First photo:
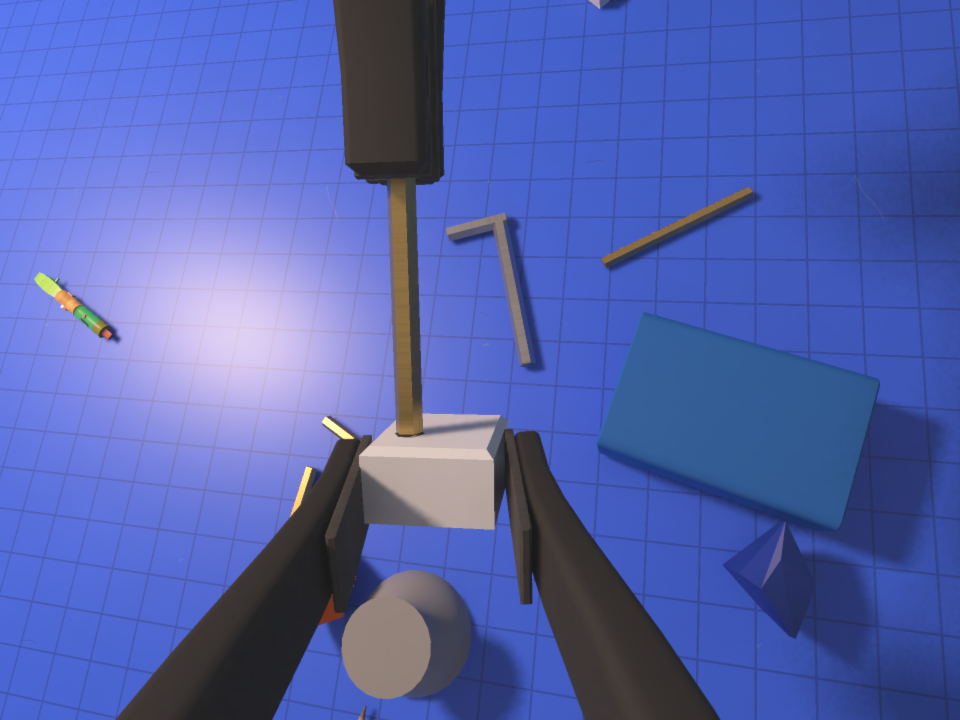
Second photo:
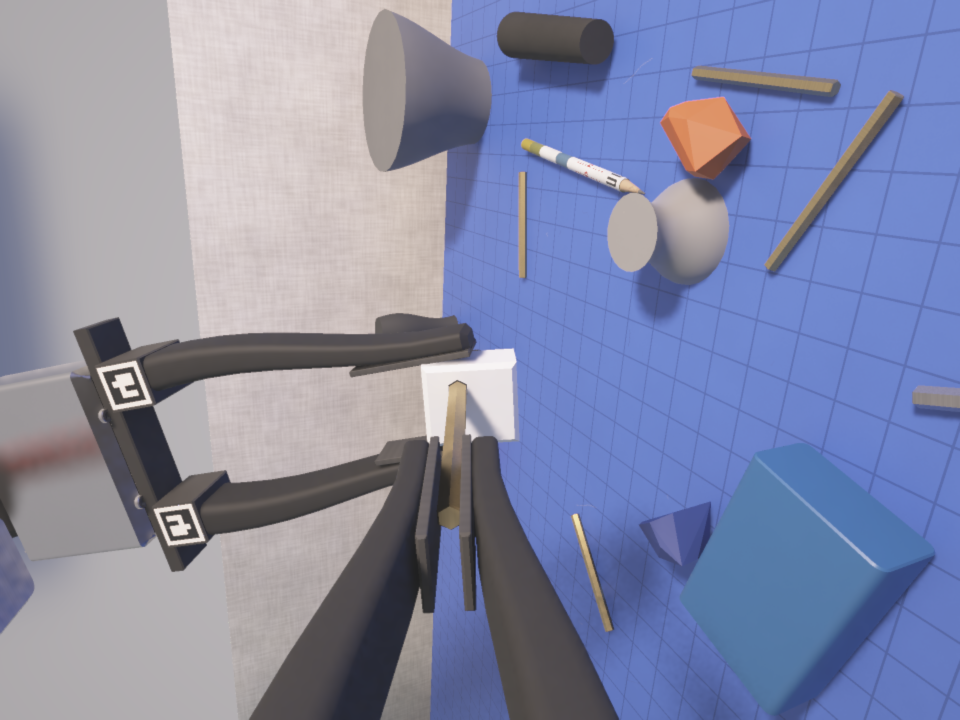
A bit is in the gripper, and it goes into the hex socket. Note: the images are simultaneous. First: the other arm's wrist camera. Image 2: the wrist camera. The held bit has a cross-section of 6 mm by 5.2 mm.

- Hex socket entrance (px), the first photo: (409, 433)
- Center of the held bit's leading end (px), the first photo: (409, 432)
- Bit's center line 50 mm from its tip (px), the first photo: (401, 194)
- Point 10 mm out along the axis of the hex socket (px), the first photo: (408, 388)
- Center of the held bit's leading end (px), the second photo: (457, 389)
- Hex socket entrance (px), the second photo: (457, 389)
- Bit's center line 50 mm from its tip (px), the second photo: (453, 462)
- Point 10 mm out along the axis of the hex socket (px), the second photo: (457, 401)
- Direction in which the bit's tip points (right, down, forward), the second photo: [-0.01, -0.29, 0.96]
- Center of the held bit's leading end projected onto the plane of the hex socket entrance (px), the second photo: (457, 389)
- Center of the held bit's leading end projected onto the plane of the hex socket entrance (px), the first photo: (409, 433)
